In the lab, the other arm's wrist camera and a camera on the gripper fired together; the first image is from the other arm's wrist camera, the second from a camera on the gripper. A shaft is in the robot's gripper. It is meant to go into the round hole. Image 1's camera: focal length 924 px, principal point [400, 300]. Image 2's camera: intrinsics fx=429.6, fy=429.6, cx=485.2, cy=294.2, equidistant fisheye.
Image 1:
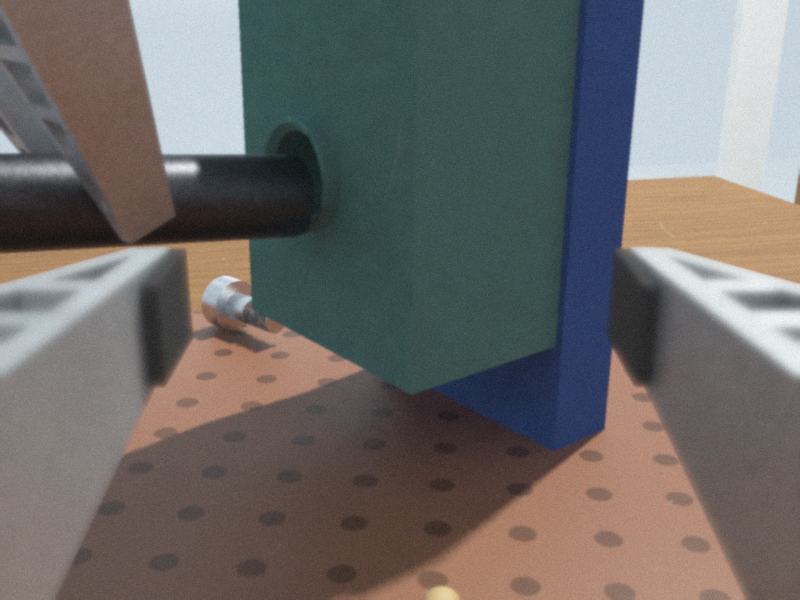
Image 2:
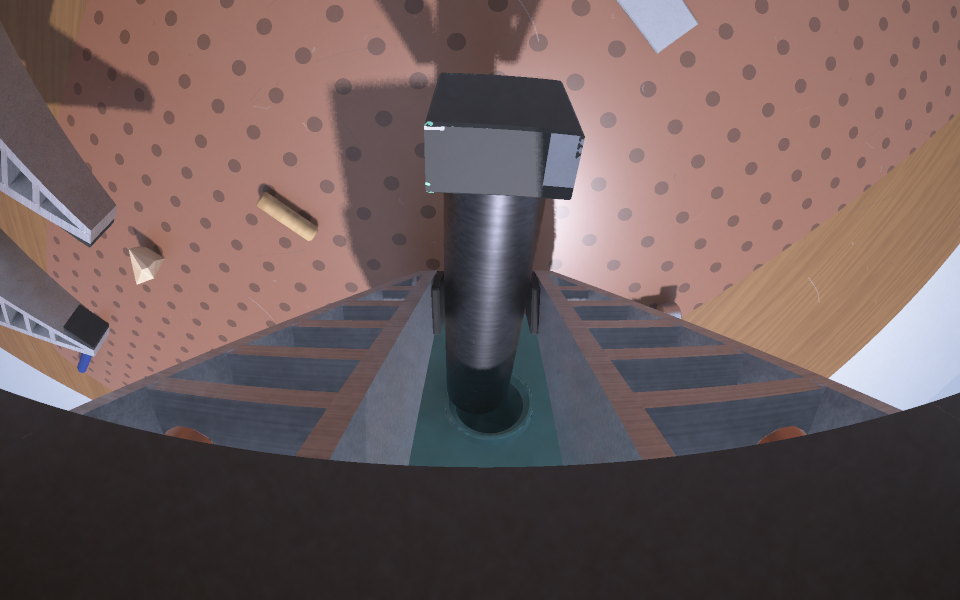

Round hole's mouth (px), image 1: [292, 176]
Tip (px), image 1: [292, 196]
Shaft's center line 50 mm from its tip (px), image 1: [93, 201]
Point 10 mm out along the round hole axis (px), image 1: [257, 181]
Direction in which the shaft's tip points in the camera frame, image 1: [0.80, -0.09, 0.59]
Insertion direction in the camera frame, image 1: [0.78, -0.20, 0.59]
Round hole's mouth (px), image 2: [489, 400]
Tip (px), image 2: [477, 386]
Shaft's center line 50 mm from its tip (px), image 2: [486, 284]
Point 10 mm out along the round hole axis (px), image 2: [490, 383]
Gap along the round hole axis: 0.25 cm
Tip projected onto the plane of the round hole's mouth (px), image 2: [477, 390]
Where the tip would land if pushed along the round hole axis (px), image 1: [301, 194]
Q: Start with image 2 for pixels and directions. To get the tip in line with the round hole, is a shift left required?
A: No
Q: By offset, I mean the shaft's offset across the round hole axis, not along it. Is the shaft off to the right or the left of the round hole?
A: It's off to the left.
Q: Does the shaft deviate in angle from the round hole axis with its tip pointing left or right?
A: Left
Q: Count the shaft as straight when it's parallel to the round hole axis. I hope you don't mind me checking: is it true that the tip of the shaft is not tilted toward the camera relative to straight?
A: Yes
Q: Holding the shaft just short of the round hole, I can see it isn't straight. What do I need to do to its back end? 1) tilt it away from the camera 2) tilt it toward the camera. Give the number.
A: 1
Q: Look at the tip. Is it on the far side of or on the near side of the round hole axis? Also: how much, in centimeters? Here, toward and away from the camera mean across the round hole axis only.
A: Far side, 0.39 cm
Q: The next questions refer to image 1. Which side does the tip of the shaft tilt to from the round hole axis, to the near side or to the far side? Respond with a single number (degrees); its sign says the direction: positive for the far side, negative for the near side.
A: -1
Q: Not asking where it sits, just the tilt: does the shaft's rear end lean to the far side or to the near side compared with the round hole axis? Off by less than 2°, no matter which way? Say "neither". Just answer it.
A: neither
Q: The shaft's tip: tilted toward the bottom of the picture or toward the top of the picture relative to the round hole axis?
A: Down
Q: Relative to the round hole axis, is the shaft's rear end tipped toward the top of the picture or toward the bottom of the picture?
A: Up
